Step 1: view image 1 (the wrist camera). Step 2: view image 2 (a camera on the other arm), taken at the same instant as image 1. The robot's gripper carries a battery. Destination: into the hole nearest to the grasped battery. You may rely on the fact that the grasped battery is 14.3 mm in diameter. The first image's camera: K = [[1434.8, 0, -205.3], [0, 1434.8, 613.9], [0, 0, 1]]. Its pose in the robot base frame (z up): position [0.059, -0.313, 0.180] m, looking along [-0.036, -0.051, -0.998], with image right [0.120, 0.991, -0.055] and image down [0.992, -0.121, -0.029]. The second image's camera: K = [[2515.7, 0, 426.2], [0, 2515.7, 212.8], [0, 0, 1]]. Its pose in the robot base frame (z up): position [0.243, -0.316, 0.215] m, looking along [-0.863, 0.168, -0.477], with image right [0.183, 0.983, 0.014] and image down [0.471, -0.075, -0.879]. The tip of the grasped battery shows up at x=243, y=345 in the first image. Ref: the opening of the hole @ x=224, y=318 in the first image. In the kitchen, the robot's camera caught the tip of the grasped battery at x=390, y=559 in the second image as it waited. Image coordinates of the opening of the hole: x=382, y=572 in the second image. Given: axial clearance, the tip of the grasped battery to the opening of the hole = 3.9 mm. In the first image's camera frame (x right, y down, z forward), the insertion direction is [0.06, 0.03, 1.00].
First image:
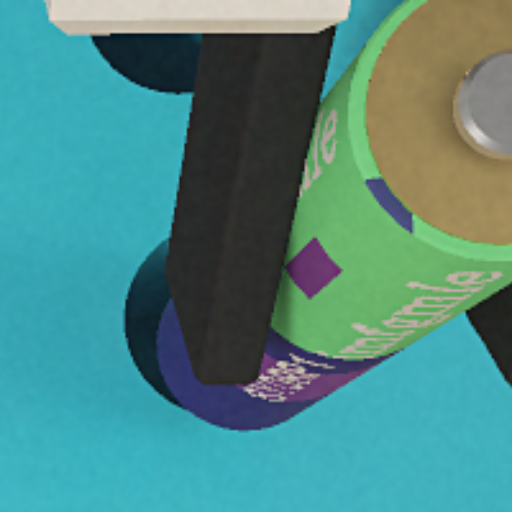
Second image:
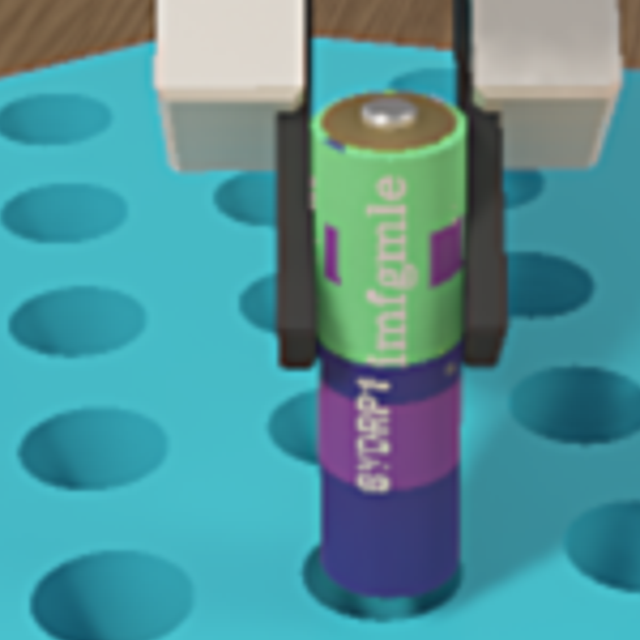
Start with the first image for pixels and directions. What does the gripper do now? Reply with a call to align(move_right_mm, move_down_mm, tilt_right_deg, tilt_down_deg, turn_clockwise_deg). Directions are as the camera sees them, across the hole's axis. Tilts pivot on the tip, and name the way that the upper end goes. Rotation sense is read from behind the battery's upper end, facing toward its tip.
align(-0.6, -3.1, 1, 0, 0)

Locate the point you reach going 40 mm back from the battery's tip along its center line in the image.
x=425, y=181

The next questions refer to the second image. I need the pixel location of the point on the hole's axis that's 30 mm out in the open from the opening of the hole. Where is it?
x=384, y=325

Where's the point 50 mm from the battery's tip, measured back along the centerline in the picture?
x=389, y=120

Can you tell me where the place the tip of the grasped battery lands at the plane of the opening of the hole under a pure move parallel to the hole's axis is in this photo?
x=389, y=590

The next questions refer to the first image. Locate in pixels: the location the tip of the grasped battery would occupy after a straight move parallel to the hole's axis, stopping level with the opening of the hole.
x=232, y=355
